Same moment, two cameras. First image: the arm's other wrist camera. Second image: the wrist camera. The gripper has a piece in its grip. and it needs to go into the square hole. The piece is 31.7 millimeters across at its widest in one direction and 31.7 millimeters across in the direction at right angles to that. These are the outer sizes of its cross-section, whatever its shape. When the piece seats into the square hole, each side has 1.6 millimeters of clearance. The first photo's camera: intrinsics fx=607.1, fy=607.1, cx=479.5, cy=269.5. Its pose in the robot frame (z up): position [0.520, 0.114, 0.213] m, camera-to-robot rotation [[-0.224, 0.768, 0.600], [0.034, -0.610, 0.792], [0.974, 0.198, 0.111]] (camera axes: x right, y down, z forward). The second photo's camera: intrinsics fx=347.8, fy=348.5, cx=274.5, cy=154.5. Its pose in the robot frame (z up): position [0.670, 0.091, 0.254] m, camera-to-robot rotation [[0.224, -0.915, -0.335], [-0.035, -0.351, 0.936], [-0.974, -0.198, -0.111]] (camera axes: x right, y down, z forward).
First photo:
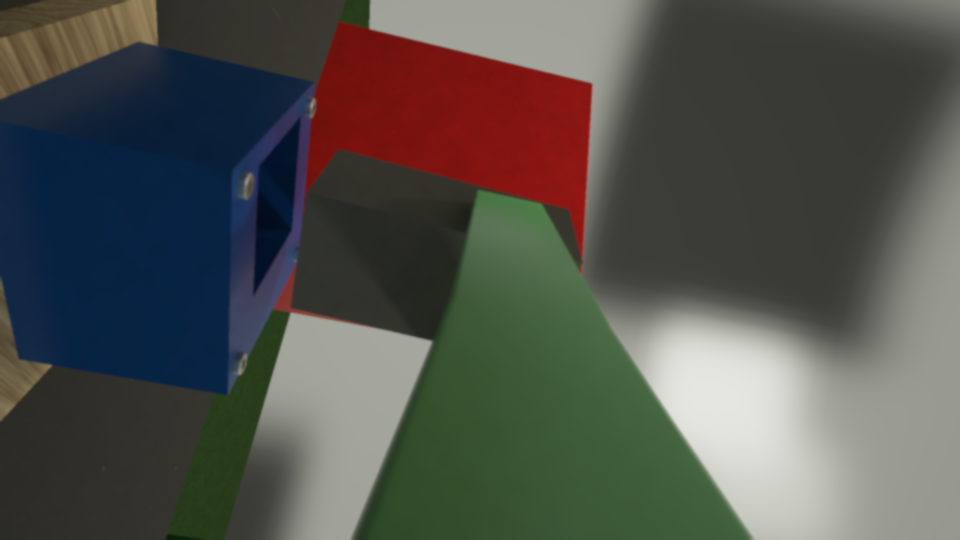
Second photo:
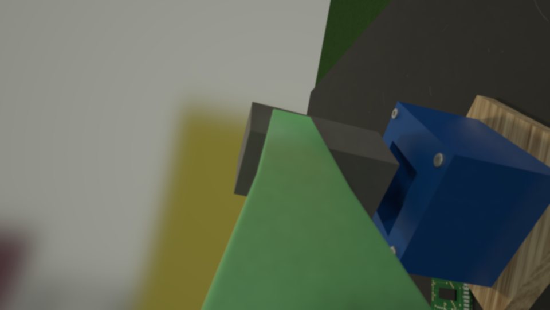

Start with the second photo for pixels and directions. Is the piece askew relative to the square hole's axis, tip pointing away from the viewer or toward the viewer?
Away
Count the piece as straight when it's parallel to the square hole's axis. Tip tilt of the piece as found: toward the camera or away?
As found, the tip is tilted 2° away from the camera.
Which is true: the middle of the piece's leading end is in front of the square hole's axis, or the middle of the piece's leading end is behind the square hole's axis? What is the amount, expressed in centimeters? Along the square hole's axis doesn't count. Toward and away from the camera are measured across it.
In front, 0.2 cm
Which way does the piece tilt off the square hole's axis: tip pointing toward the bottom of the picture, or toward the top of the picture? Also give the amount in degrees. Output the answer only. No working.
Down, 1 degree
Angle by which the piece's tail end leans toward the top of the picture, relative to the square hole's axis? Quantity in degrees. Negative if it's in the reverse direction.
1
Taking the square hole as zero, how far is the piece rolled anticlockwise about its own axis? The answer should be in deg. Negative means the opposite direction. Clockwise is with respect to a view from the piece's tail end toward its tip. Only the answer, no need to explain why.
-3
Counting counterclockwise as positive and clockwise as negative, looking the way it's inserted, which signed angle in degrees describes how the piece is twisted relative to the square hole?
-3°
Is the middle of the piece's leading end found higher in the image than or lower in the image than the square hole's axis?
Higher
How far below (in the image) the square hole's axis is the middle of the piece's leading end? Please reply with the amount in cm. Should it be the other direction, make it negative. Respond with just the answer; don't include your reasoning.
-0.4
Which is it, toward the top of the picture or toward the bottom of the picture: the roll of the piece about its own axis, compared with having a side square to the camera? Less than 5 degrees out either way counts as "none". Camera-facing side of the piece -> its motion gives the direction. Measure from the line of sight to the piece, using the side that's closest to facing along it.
Down
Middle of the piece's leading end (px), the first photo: (315, 225)
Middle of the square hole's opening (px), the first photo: (277, 203)
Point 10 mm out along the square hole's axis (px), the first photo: (317, 211)
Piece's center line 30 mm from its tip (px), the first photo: (428, 253)
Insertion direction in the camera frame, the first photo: [-0.97, -0.20, -0.11]
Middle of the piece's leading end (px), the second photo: (374, 175)
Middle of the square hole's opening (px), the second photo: (390, 186)
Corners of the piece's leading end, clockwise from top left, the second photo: (378, 132), (399, 164), (370, 221), (355, 183)
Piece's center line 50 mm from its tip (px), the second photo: (275, 153)
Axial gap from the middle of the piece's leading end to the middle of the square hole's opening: 1.0 cm
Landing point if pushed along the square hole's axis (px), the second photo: (393, 179)
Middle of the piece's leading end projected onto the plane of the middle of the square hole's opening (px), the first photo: (277, 217)
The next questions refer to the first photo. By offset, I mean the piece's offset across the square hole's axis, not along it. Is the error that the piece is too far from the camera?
Yes
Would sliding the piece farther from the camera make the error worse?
Yes
